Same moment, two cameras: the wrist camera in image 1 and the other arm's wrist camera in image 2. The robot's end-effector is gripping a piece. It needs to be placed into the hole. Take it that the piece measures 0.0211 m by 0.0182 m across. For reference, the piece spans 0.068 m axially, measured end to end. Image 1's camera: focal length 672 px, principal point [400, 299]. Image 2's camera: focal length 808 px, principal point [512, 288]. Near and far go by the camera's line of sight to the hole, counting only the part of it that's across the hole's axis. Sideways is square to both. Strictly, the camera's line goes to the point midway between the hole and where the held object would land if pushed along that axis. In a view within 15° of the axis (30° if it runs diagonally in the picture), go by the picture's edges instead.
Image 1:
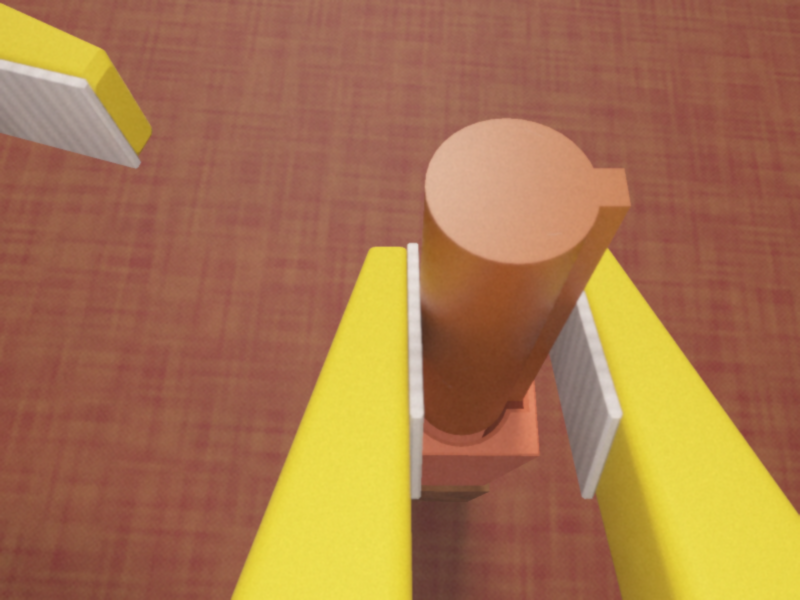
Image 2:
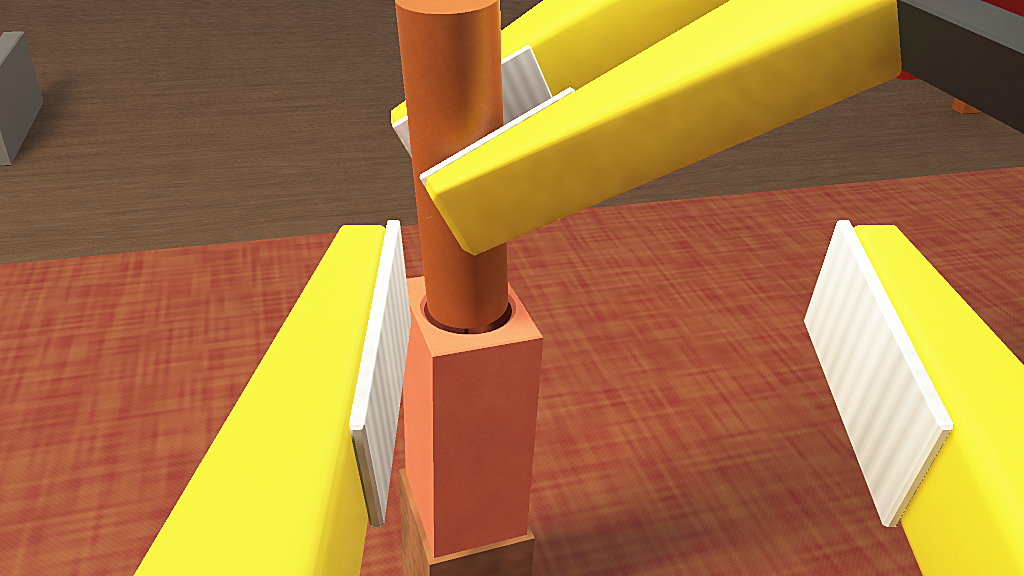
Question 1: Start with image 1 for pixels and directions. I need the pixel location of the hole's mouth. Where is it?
[459, 391]

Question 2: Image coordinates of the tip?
[460, 389]

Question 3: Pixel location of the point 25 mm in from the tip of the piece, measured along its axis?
[472, 341]

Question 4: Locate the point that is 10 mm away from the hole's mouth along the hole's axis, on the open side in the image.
[466, 379]

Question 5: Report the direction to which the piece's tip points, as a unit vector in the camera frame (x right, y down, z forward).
[0.00, 0.43, 0.90]

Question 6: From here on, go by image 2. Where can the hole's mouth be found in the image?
[468, 306]

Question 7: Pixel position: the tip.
[467, 302]

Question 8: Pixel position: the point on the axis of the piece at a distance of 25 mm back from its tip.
[461, 207]

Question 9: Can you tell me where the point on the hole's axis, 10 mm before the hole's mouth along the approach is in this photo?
[469, 268]

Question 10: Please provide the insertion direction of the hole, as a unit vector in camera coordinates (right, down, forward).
[-0.05, 0.84, 0.54]

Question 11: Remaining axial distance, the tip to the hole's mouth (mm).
1.1 mm

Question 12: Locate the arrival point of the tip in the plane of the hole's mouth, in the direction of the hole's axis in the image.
[467, 306]

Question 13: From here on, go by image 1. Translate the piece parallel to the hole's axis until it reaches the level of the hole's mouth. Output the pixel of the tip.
[459, 390]

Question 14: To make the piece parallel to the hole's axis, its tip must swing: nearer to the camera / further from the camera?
further

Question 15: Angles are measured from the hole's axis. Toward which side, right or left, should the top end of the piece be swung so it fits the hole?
right

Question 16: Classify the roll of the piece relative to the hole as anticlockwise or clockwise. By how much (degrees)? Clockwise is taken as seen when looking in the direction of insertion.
0 degrees

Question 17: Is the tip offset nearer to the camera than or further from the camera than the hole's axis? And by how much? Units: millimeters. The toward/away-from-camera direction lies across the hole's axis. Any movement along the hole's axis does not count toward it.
0.1 mm further
